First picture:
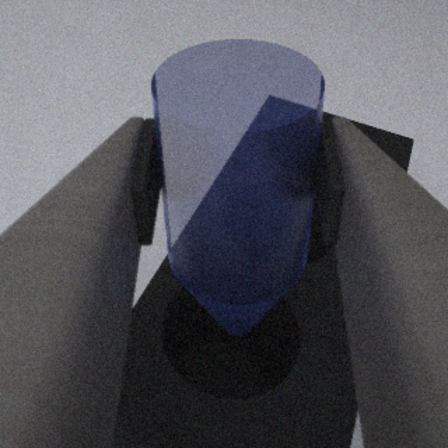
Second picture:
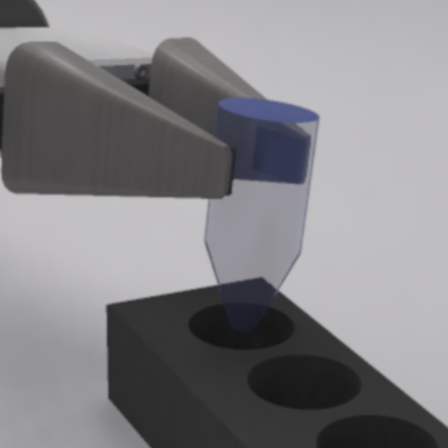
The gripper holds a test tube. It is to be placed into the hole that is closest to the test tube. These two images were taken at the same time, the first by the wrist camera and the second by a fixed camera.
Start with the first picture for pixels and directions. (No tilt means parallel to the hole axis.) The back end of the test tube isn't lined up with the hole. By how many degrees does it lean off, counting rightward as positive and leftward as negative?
-7°
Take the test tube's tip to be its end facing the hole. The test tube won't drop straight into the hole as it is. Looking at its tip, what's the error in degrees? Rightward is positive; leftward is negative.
+7°
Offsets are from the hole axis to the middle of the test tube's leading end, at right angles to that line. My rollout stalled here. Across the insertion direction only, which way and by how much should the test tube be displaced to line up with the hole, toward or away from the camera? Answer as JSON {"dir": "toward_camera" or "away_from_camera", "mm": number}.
{"dir": "toward_camera", "mm": 2}
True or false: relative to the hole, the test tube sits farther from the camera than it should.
True
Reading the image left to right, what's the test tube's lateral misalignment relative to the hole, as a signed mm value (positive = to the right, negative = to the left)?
+1 mm
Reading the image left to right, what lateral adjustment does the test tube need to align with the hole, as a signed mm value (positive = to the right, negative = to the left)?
-1 mm
